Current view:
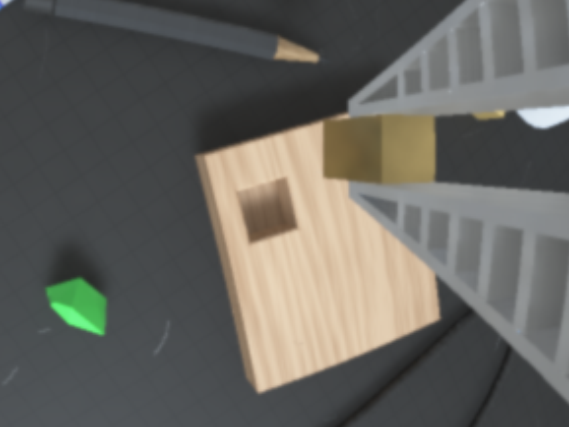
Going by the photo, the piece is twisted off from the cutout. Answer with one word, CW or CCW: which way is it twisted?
CW
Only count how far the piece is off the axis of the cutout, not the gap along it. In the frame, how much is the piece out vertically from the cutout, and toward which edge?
20 mm, toward the top edge
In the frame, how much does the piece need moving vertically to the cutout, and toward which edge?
20 mm, toward the bottom edge
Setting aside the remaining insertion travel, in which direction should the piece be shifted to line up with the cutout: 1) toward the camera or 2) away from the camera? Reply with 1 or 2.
1
